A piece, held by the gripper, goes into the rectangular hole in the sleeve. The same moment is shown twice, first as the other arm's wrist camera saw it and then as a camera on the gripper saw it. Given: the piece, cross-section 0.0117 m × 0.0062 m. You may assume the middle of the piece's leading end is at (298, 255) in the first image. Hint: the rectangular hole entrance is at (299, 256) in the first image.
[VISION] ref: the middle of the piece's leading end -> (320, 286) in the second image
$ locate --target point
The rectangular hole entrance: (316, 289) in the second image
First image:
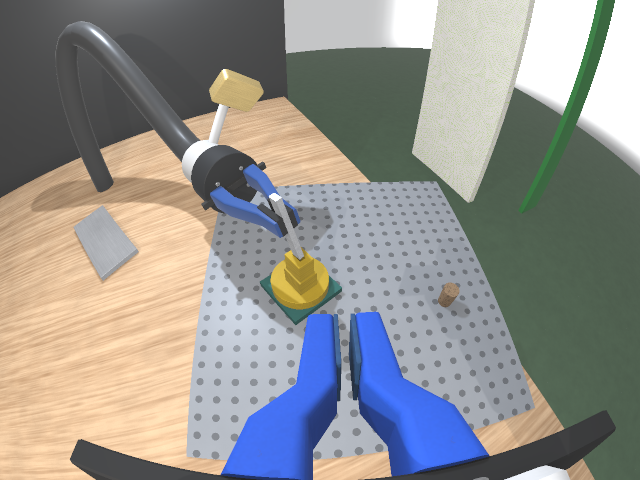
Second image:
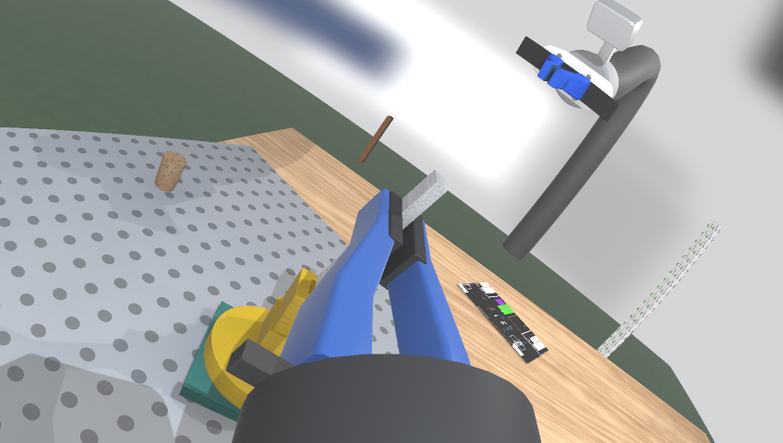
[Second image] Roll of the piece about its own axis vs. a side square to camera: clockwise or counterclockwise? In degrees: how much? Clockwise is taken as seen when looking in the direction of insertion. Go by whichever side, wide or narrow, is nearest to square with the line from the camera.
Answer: counterclockwise, 23 degrees
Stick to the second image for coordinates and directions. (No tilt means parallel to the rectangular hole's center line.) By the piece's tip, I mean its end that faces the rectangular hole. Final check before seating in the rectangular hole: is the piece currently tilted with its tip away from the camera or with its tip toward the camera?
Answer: It is tilted with its tip 5° away from the camera.
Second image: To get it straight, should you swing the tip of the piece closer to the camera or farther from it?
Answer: closer
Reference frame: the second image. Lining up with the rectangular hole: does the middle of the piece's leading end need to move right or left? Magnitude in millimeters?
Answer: left, 0.7 mm
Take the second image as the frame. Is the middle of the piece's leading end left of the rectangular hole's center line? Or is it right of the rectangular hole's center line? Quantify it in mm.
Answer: right, 0.7 mm
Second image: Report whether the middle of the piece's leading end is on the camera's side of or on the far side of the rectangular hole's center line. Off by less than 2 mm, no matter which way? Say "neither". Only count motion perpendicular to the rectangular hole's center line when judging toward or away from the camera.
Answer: neither
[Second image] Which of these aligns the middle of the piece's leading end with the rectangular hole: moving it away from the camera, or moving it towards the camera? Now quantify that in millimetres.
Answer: towards, 0.5 mm
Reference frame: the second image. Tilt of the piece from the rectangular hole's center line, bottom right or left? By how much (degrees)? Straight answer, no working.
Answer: left, 11 degrees
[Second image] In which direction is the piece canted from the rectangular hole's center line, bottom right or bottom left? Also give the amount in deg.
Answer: left, 11 degrees
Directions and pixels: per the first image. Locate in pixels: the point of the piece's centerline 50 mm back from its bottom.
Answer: (285, 222)
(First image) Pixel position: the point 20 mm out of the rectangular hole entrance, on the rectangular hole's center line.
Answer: (298, 243)
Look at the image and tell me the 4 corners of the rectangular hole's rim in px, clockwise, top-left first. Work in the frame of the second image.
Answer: (311, 278), (324, 285), (322, 300), (308, 293)
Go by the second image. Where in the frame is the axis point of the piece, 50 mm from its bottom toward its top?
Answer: (388, 226)
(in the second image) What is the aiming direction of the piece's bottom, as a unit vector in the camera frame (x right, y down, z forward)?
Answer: [-0.69, 0.61, 0.39]
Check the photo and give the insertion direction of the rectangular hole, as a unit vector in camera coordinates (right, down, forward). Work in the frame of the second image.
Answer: [-0.56, 0.76, 0.33]
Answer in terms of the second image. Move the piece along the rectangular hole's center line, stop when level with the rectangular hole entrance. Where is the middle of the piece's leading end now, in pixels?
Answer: (318, 289)
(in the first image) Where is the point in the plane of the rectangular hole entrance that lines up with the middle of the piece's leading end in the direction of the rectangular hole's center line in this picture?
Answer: (298, 256)
